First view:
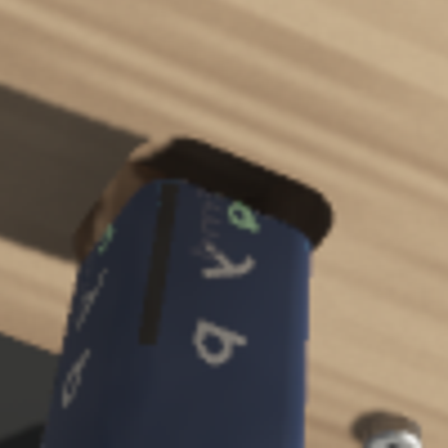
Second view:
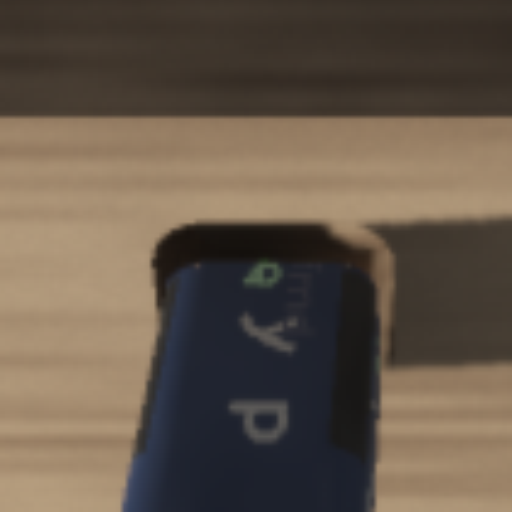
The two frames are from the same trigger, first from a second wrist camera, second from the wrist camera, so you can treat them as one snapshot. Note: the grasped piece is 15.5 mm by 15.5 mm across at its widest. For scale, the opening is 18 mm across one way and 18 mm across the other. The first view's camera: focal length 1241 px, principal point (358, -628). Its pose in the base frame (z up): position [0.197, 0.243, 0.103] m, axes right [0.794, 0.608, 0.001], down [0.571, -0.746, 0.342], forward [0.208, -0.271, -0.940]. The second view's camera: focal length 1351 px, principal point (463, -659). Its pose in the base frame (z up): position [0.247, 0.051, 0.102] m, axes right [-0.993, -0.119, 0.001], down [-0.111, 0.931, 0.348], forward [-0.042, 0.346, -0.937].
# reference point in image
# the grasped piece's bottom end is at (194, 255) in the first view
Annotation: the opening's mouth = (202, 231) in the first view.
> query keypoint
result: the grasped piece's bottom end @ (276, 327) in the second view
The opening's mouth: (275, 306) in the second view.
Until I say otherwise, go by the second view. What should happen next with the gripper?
It's lined up and straight, so slide it straight in.
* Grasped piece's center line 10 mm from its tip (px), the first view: (177, 394)
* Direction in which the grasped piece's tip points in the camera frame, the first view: [0.00, -0.34, 0.94]
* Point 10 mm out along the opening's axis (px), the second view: (256, 453)
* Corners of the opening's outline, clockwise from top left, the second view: (147, 221), (392, 221), (396, 385), (165, 385)
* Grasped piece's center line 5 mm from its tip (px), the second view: (267, 400)
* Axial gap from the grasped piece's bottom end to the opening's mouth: 1.8 mm
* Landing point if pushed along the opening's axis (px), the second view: (279, 302)
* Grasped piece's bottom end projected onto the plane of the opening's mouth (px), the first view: (197, 233)
